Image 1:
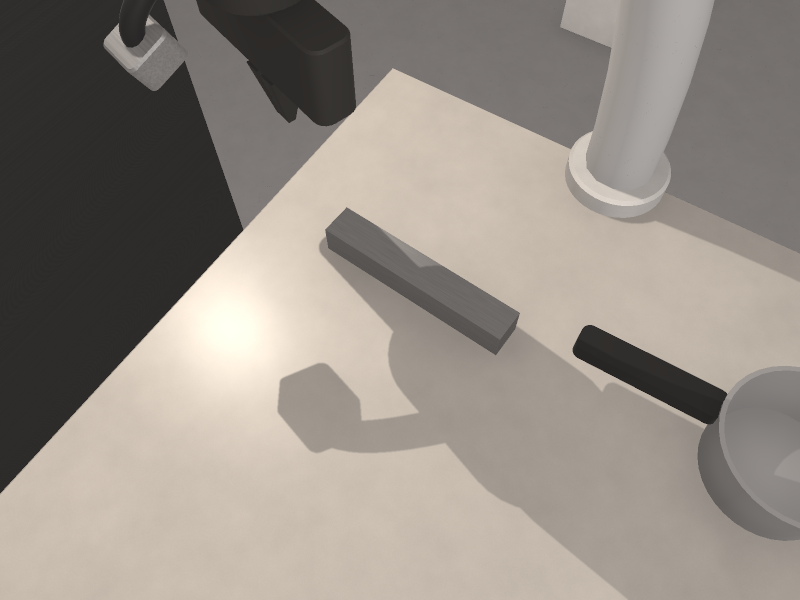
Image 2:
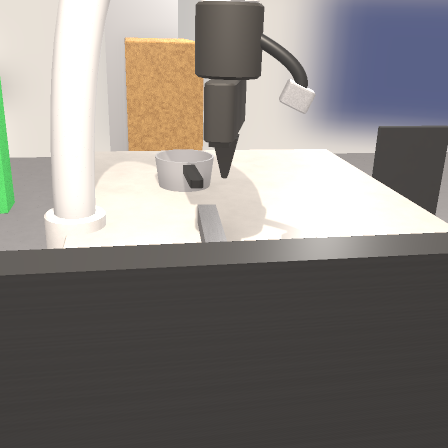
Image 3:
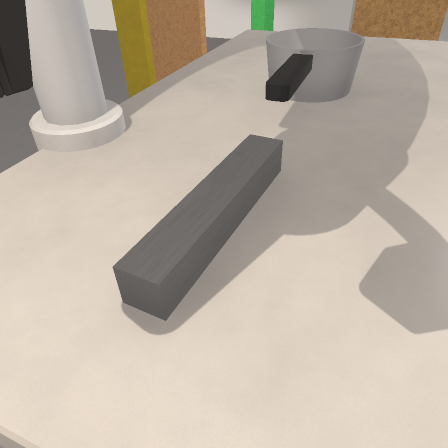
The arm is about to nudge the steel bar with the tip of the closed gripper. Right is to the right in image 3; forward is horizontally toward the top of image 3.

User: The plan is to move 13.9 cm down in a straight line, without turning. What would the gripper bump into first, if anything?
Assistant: The table
